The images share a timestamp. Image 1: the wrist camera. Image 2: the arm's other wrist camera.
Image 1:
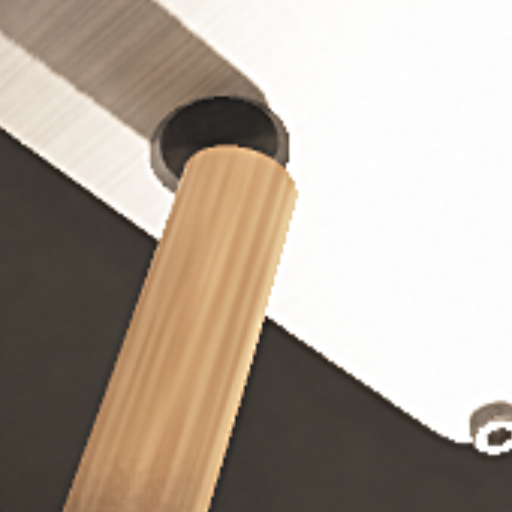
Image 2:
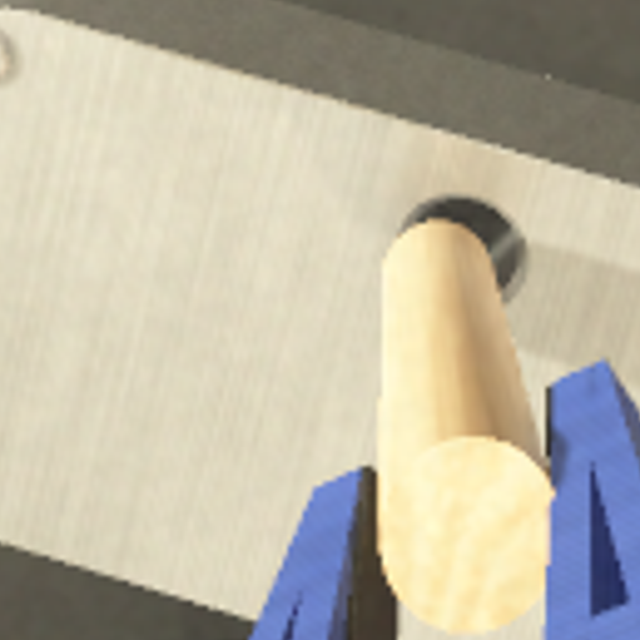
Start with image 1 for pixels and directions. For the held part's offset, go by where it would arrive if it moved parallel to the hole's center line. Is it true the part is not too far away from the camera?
No

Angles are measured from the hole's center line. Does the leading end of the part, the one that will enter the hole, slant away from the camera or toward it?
toward

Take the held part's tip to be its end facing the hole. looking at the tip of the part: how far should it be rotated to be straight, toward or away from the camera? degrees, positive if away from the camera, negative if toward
+9°

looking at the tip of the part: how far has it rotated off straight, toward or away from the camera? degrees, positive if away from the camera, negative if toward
-9°

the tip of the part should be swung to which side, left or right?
left

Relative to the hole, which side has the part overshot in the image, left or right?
Right
